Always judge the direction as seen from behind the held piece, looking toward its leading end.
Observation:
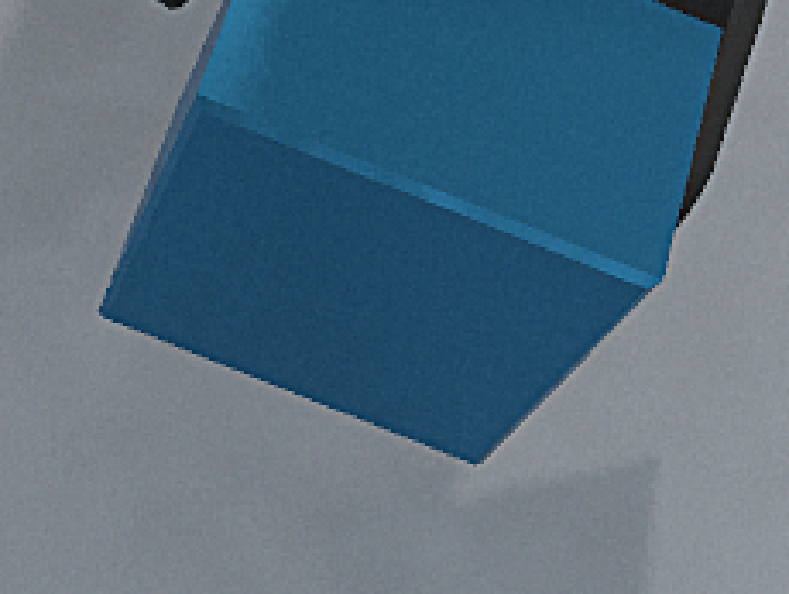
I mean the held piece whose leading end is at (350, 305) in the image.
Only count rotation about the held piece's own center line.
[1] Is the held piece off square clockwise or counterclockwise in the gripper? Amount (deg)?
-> Clockwise, 17 degrees
